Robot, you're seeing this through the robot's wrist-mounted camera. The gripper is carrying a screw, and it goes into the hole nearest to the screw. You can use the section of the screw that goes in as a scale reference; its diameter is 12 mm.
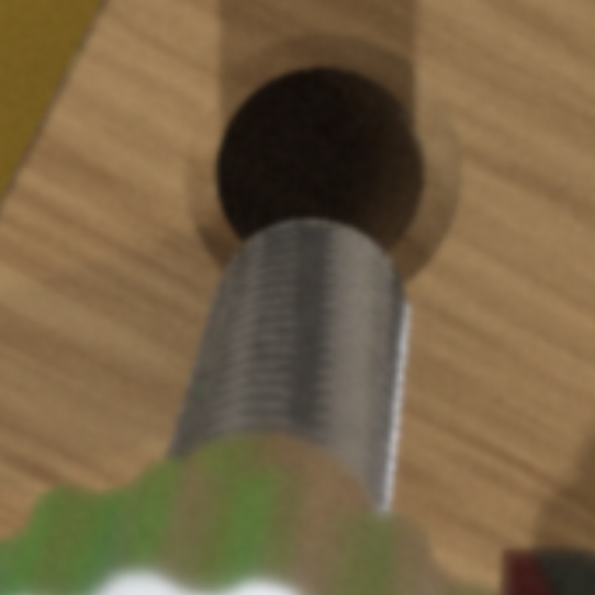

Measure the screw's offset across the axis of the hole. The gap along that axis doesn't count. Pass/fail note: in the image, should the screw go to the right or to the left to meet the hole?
To the right
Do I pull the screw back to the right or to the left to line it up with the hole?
right
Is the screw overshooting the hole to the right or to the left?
left
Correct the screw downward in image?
No
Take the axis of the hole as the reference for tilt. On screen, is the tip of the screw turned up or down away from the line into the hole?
up
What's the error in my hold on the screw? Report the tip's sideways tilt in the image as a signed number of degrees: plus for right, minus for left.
9°
